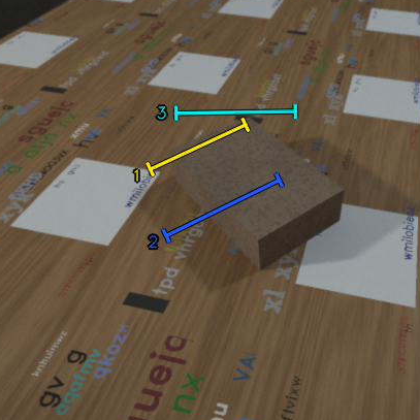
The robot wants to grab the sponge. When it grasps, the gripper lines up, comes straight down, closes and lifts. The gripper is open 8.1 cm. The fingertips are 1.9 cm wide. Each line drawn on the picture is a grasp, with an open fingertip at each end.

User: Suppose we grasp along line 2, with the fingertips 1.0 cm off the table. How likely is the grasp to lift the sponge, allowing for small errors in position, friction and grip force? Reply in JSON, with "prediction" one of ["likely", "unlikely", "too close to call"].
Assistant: {"prediction": "unlikely"}
